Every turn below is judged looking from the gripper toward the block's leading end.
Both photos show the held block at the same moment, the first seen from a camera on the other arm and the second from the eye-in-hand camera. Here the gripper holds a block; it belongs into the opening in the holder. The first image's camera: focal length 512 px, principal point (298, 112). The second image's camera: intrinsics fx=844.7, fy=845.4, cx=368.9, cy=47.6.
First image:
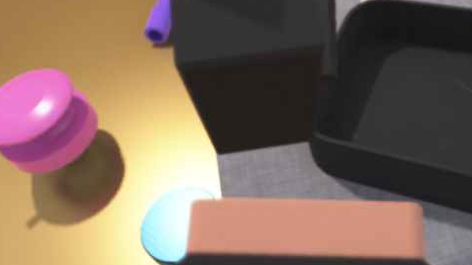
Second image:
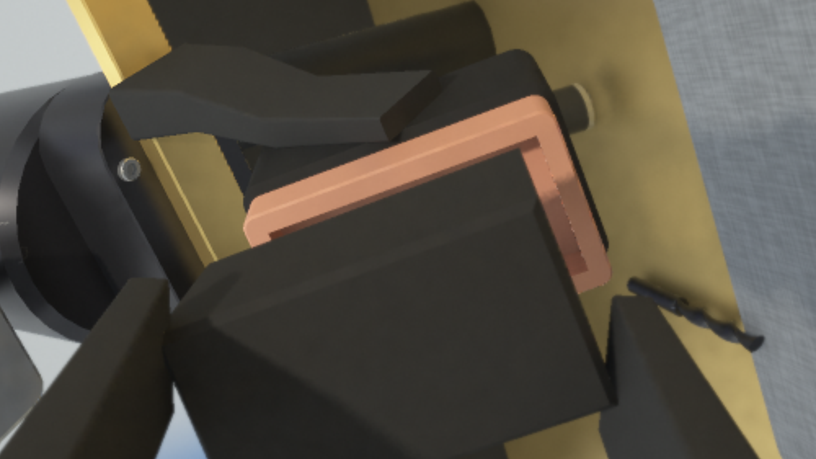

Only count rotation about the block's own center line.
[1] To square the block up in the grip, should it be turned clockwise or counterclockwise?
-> Clockwise
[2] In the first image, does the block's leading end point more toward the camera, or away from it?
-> Toward
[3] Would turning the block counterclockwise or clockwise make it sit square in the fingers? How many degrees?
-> Clockwise, 23.8°
